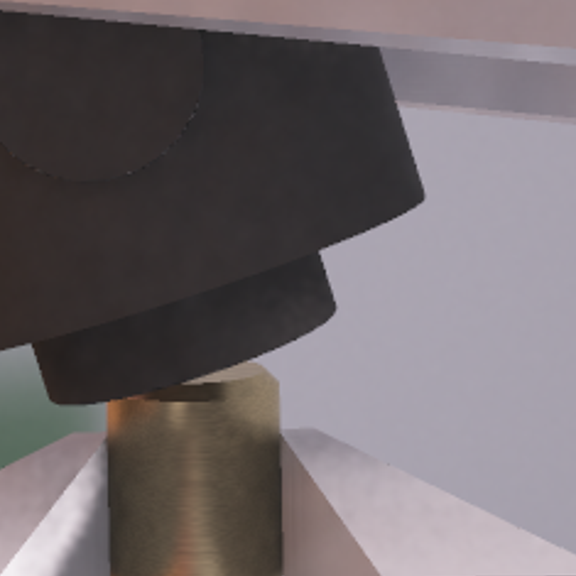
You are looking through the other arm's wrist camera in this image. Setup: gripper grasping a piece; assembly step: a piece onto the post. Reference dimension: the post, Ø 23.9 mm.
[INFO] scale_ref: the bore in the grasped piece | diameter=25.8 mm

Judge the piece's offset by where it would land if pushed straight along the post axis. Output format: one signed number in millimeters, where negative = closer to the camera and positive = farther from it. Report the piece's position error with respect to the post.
-30.5

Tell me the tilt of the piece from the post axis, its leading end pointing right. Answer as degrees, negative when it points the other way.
16

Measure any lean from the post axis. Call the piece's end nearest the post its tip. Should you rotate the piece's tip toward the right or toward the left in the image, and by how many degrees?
Toward the left, 16°

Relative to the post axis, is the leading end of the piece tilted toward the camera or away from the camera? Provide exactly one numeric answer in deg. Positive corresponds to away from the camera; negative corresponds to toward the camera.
0
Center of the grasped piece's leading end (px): x=193, y=352
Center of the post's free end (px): x=192, y=369
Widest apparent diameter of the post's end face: 144 px
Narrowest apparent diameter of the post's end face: 26 px
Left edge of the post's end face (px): x=120, y=370
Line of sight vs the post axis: 80 deg
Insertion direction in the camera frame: [0.02, 1.00, 0.02]
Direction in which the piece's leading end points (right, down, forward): [0.30, 0.95, 0.02]
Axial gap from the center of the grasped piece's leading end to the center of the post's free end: 7.3 mm
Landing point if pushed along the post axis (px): x=195, y=418
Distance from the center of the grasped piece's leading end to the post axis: 30.5 mm
